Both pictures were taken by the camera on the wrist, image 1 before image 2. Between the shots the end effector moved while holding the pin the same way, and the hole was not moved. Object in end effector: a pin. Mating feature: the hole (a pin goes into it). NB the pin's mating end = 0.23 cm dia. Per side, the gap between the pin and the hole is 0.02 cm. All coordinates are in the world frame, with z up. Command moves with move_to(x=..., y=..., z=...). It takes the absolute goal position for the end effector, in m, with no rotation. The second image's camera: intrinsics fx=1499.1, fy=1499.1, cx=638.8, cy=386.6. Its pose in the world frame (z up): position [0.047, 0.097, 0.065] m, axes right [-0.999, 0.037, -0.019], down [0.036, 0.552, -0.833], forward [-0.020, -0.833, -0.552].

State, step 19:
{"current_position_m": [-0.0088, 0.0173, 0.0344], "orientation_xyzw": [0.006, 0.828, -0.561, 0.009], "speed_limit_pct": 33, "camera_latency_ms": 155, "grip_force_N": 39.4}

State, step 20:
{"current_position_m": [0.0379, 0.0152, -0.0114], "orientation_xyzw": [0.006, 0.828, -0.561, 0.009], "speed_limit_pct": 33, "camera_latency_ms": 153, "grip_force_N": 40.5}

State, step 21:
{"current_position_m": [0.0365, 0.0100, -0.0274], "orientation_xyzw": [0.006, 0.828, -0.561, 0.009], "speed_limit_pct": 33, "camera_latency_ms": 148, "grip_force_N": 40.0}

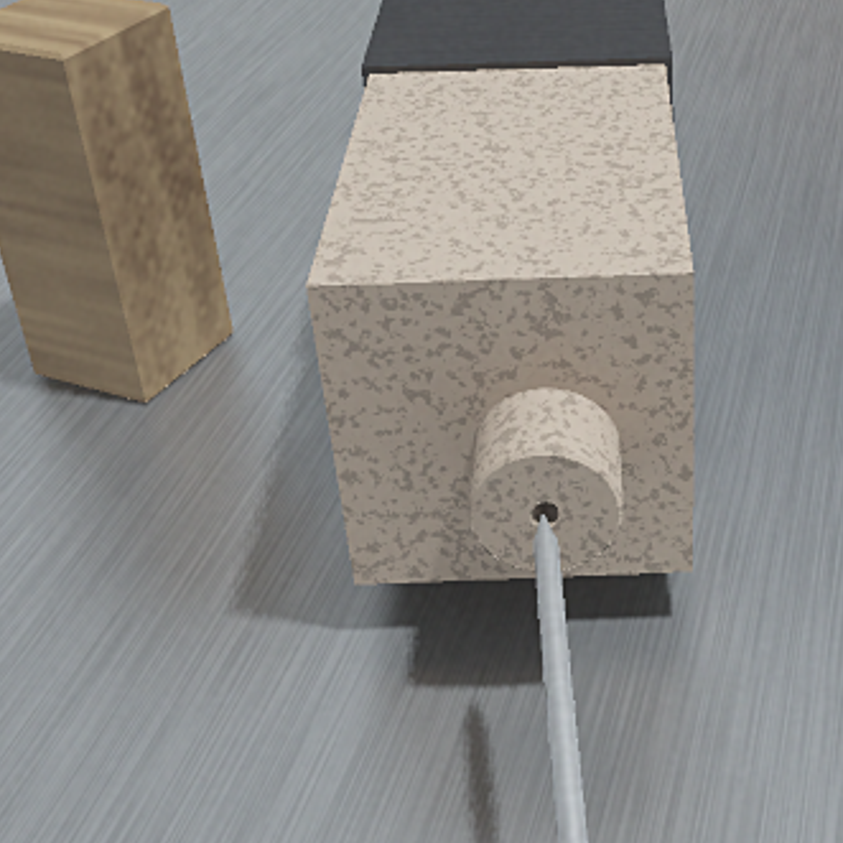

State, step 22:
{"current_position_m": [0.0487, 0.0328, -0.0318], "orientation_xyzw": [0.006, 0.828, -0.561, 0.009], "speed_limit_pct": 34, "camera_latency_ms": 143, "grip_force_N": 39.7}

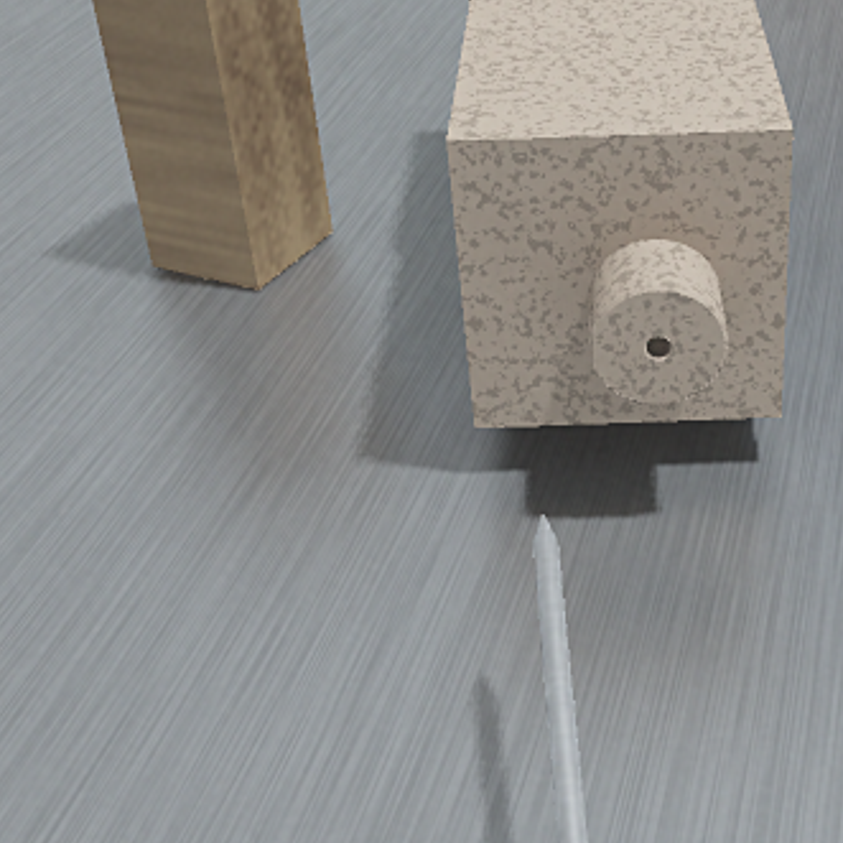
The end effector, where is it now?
[0.0487, 0.0328, -0.0318]
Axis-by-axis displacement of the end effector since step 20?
[0.0108, 0.0176, -0.0204]
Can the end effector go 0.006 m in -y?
move_to(x=0.0487, y=0.0268, z=-0.0318)
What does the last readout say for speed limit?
34%
